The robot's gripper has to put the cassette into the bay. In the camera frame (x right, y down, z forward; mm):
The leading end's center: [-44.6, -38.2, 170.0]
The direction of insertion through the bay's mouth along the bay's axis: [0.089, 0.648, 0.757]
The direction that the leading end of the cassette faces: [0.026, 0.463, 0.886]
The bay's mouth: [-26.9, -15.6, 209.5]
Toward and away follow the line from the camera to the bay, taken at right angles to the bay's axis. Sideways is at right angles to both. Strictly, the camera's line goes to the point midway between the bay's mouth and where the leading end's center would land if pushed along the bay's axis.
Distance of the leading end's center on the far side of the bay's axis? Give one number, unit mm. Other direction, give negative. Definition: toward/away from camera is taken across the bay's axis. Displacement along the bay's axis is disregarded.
-3.9

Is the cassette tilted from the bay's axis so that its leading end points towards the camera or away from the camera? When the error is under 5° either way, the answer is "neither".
Away

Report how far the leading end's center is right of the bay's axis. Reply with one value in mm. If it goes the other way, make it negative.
-15.7
